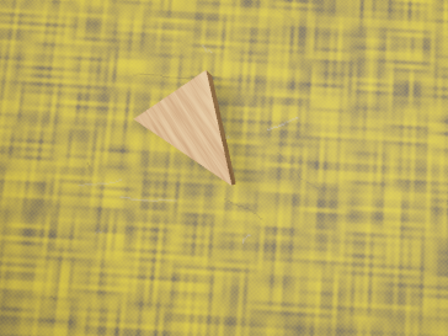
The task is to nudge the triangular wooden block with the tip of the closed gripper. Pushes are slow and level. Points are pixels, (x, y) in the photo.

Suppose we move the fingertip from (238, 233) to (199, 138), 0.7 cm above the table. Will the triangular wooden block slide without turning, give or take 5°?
No.
